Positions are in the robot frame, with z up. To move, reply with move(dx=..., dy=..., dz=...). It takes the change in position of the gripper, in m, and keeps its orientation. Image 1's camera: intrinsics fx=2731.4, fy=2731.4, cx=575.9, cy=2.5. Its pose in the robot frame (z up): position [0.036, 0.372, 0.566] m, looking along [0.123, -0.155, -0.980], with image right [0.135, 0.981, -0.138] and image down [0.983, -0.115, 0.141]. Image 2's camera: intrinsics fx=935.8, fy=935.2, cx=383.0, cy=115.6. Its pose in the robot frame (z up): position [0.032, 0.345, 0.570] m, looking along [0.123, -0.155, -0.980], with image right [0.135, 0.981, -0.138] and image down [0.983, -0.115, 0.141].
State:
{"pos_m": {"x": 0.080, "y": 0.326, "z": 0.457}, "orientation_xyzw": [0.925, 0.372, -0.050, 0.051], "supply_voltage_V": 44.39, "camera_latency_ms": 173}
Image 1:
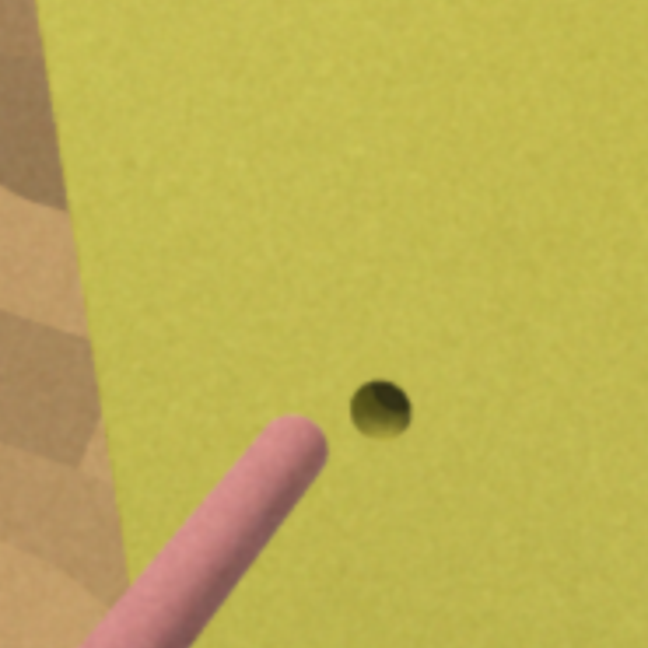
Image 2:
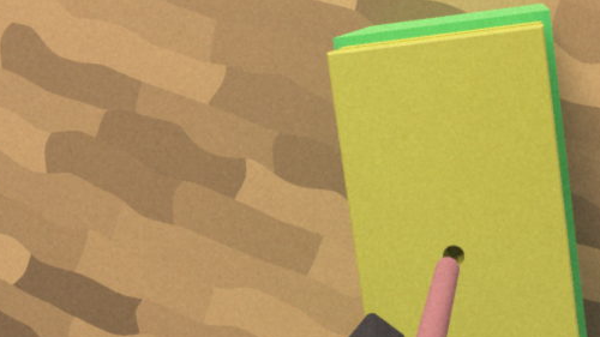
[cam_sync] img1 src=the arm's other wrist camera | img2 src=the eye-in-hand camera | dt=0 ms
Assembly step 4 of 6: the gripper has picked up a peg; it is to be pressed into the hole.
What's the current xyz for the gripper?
{"x": 0.080, "y": 0.326, "z": 0.457}
